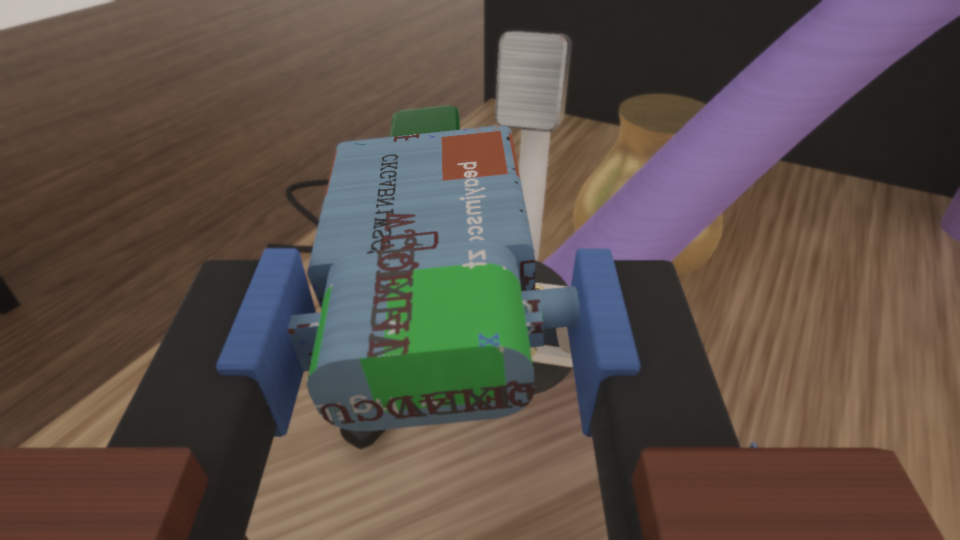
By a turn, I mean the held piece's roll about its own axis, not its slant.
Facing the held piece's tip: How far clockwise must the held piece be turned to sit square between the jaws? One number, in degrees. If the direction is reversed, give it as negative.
-5
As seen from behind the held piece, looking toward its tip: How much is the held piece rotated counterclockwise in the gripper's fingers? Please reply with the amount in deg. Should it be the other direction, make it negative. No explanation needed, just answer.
5
